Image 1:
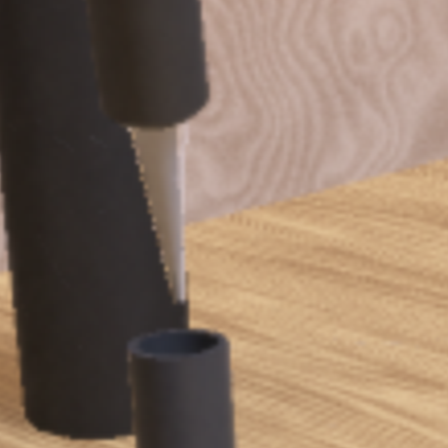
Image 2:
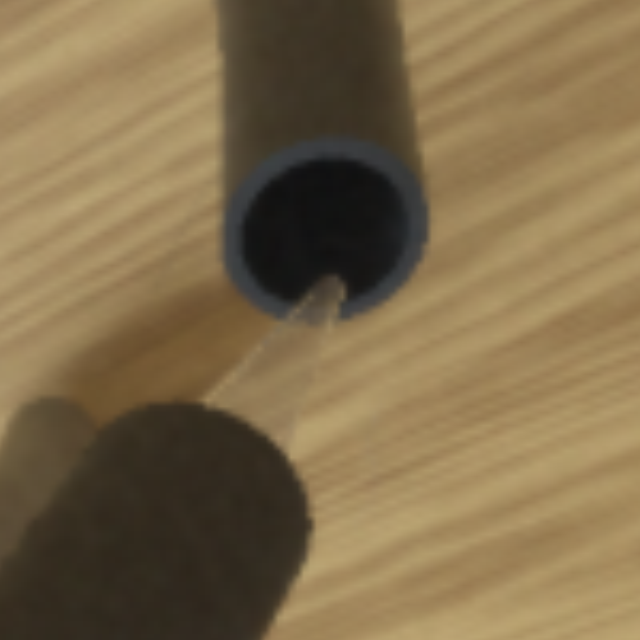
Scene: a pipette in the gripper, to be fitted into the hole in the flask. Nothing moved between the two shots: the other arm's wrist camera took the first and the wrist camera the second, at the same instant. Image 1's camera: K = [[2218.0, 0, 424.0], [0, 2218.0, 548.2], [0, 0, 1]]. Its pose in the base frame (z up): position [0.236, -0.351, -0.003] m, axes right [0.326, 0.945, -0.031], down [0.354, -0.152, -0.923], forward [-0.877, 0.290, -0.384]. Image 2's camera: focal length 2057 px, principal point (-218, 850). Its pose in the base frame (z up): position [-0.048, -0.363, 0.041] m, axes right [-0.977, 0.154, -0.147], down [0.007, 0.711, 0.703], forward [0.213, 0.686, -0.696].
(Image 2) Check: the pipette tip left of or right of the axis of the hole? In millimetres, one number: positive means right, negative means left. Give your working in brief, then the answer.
Tip at (333, 286), hole at (323, 234)
Gap along the axis ≈ 6.1 mm
Pushed straight in, it lands at (329, 241)
Its miss has a component of 5.3 px right
Scale that way ≈ 15.1 px/mm
Offset = 5.3 / 15.1 = 0.4 mm
Answer: 0.4

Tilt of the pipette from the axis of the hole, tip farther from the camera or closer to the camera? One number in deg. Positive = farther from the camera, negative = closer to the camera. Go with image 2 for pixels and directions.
7

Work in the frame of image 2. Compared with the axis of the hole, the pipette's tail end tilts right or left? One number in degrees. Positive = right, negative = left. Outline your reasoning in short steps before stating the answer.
Tip at (333, 286)
30 mm back along its center line: (195, 505)
If it were straight, that would be at (353, 556)
The difference has a component of 153.7 px left
At about 18.03 px/mm, that's 153.7 / 18.03 = 8.5 mm
Its tail end leans asin(8.5 / 30) = 16° that way, so its tip points right
Answer: -16
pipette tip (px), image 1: (178, 300)
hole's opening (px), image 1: (178, 343)
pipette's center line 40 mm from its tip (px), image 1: (147, 35)
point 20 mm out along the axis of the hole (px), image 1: (167, 201)
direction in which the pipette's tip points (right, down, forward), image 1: [0.03, 0.76, 0.65]
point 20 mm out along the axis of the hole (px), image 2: (335, 393)
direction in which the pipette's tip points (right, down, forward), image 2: [0.44, -0.60, 0.67]
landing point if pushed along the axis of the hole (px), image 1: (181, 342)

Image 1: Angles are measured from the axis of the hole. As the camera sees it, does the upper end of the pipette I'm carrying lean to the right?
No
